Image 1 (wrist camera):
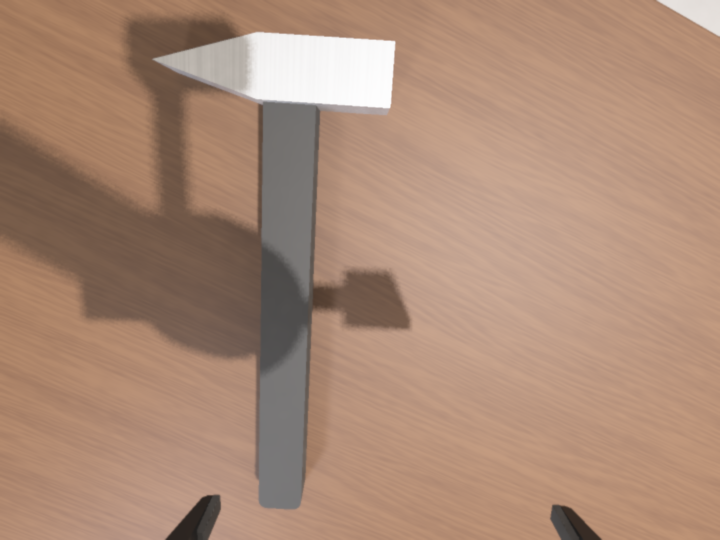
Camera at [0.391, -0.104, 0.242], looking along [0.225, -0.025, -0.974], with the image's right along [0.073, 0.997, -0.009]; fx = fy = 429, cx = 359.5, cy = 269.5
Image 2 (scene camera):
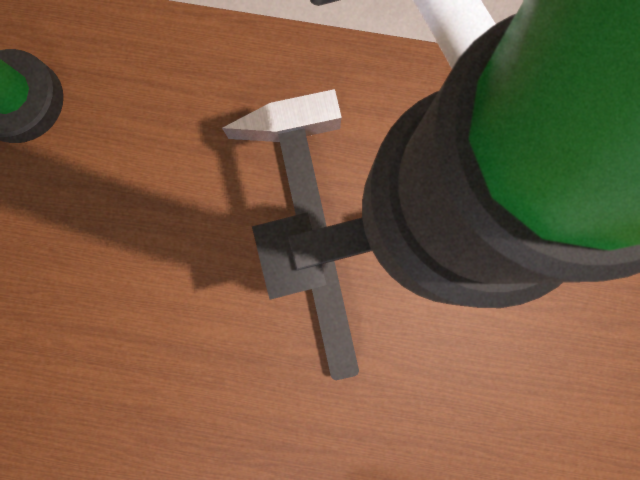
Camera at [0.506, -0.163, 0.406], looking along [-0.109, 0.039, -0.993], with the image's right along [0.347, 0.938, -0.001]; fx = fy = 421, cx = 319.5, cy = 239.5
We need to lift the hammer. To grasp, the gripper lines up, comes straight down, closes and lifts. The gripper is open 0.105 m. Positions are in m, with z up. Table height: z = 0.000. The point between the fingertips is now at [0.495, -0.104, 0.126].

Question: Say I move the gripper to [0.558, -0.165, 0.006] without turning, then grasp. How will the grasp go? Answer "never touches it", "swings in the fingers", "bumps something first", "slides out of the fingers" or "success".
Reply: swings in the fingers

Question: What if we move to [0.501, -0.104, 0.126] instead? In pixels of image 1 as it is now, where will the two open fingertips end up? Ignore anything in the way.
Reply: [223, 515] and [550, 525]

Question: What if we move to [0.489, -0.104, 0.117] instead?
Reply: [226, 466] and [540, 475]

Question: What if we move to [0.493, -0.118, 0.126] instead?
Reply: [177, 496] and [507, 506]

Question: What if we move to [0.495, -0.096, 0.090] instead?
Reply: [269, 432] and [532, 440]
